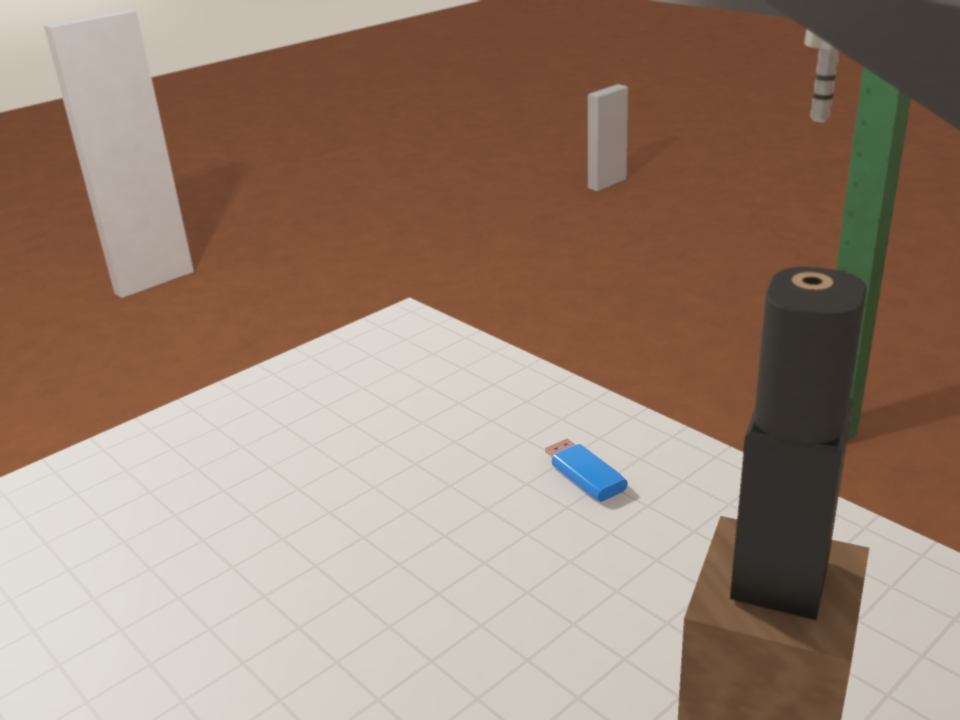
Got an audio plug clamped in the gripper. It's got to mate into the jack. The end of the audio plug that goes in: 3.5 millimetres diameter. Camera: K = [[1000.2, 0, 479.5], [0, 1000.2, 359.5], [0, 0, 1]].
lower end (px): (819, 120)
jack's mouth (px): (812, 280)
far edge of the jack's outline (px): (812, 276)
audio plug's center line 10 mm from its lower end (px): (827, 66)
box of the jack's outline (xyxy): [801, 276, 823, 285]
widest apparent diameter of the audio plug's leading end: 14 px
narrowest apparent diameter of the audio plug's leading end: 4 px
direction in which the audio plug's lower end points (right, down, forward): [0.03, 0.87, 0.49]
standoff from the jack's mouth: 34.1 mm
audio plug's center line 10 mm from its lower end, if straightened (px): (825, 66)
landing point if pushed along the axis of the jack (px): (800, 283)
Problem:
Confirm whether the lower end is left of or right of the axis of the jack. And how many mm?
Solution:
left, 2.2 mm
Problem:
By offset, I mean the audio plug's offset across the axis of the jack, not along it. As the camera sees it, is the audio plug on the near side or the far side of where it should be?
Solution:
the near side
